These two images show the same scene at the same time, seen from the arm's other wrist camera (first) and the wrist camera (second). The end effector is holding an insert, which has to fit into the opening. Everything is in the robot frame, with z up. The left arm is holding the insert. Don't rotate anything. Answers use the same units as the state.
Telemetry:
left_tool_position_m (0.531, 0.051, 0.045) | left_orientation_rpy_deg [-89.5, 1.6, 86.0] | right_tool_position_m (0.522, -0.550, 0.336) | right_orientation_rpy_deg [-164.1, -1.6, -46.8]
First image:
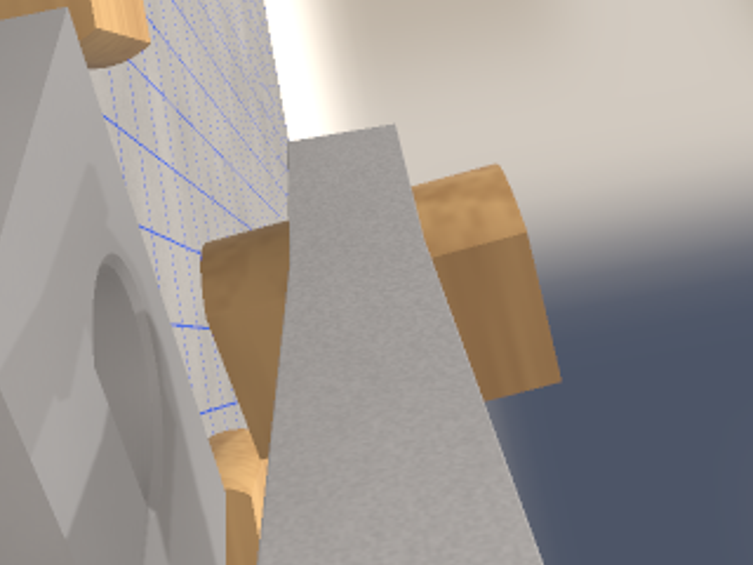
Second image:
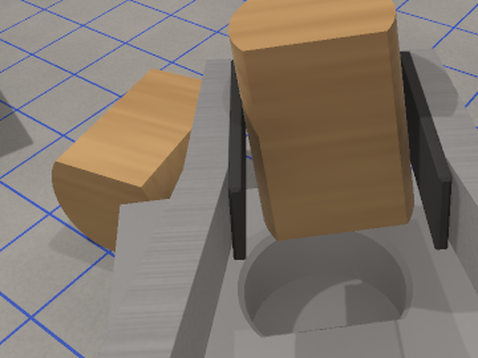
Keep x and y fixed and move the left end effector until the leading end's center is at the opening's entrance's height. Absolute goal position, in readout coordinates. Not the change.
(0.531, 0.051, 0.034)
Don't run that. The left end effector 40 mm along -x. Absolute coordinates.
(0.491, 0.051, 0.045)
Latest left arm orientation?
[-89.5, 1.6, 86.0]
